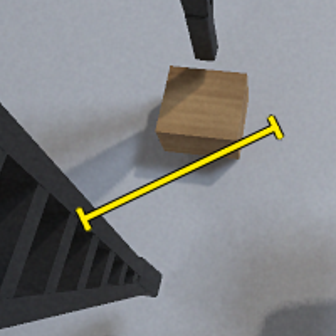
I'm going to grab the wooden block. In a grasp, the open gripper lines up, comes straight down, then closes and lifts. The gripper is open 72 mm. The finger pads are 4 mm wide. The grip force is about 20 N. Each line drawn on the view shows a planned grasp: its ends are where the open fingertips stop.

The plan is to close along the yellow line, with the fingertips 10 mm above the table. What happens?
A finger catches its edge, and pushes it aside.
